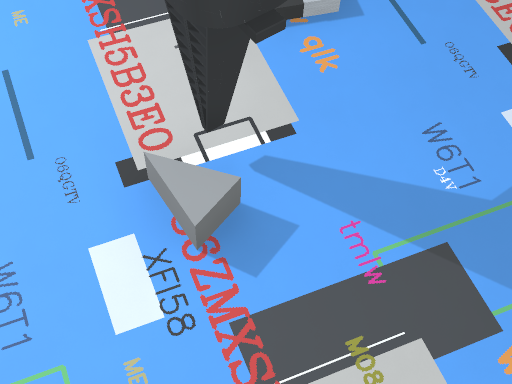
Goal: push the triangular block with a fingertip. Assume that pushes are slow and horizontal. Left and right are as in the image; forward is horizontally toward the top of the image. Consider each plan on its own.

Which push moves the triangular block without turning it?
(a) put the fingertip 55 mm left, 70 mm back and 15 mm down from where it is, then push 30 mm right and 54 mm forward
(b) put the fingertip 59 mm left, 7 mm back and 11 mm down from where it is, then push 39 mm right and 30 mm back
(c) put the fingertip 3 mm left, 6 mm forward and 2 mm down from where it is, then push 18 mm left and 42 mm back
(b)

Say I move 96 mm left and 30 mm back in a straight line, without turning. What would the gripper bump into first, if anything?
Nothing

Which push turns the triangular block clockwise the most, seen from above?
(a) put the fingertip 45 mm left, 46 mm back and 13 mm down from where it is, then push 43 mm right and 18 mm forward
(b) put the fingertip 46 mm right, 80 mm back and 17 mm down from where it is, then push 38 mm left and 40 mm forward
(a)
